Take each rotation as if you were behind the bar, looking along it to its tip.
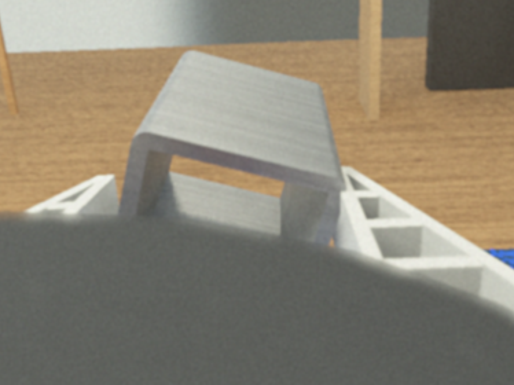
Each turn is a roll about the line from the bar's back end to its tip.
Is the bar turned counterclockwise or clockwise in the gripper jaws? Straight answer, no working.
clockwise
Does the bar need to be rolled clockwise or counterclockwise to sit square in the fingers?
counterclockwise
